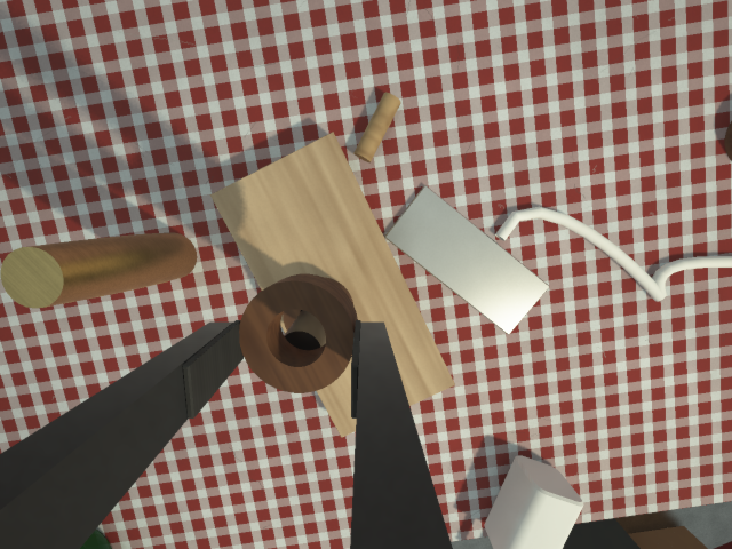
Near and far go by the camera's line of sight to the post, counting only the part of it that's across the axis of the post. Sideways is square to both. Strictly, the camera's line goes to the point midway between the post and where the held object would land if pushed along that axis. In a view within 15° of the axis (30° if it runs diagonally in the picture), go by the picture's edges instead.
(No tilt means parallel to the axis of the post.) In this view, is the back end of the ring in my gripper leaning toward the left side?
Yes
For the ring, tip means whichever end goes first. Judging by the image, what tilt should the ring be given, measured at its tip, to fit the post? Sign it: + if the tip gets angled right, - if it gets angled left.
-3°
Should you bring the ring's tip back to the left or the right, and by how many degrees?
The left, 3°
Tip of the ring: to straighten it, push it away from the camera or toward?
Away
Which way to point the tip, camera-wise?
Away from the camera.
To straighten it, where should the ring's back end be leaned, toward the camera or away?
It should be leaned toward the camera.
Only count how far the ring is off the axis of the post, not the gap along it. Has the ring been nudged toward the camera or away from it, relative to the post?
Toward it
